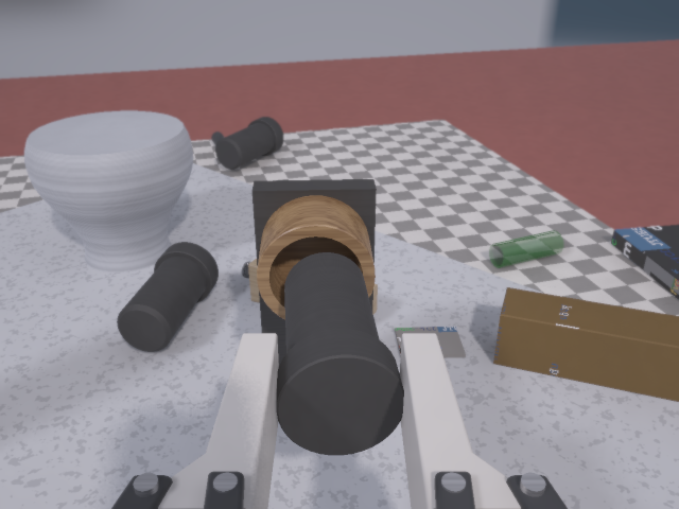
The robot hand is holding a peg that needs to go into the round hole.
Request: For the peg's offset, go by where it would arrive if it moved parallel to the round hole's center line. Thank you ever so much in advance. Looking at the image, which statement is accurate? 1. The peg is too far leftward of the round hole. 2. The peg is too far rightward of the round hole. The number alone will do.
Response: 2
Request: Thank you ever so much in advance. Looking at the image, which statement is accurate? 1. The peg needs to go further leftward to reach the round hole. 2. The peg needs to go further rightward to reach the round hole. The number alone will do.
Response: 1
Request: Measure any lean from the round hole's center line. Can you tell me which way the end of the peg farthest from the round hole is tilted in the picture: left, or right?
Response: Right
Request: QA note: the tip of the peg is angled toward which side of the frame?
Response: Left
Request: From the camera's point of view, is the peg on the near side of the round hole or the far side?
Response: The far side.
